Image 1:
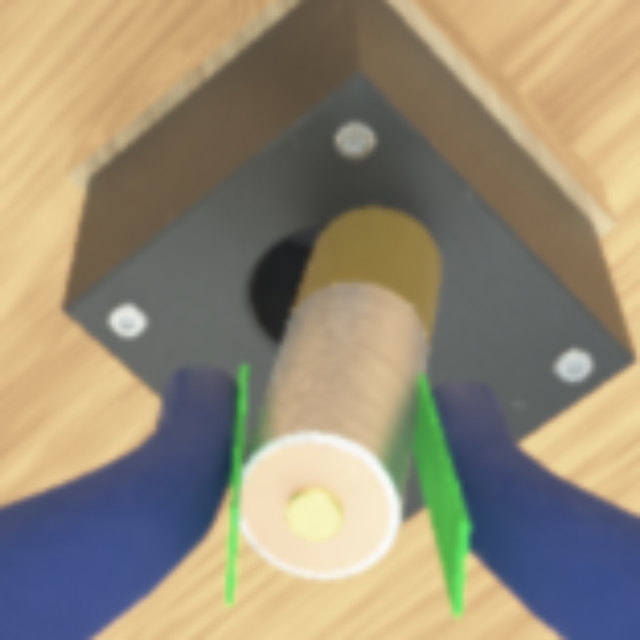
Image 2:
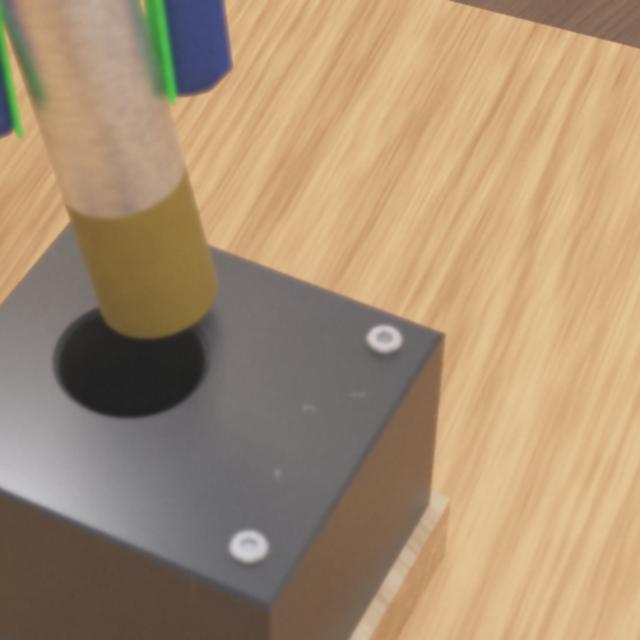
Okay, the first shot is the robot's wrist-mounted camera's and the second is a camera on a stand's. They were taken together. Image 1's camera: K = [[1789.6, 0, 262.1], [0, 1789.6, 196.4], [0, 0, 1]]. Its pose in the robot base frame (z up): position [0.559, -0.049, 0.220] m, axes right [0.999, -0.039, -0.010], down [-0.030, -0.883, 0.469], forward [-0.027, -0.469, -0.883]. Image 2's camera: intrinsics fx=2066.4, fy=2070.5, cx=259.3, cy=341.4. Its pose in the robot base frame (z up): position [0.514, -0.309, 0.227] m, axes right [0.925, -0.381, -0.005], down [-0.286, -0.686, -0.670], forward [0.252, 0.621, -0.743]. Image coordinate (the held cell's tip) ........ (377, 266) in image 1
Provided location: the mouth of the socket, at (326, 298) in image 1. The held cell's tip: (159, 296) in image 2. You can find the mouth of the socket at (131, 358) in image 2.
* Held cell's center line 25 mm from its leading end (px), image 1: (350, 371)
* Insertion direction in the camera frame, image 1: [0.01, -0.47, 0.88]
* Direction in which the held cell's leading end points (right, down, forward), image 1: [0.16, -0.38, 0.91]
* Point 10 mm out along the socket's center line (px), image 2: (127, 299)
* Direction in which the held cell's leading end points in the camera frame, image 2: [0.18, 0.69, 0.70]
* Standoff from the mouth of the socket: 2.7 mm
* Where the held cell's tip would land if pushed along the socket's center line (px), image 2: (160, 312)
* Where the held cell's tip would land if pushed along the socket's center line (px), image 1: (375, 254)
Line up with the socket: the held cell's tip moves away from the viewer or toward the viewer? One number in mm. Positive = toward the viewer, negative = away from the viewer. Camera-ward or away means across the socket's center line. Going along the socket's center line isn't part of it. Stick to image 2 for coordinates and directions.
7.0
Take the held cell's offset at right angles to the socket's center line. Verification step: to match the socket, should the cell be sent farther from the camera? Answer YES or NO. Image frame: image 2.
NO
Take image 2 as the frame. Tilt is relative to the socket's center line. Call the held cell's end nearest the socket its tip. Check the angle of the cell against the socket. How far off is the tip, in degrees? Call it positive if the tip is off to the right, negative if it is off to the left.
+10°
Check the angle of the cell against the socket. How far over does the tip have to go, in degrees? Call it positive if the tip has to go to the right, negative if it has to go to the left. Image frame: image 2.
-10°
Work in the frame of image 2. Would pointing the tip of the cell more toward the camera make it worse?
Yes
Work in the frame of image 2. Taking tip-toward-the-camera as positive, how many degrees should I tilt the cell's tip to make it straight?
-3 degrees
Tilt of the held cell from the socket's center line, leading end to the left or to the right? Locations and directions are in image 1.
Right
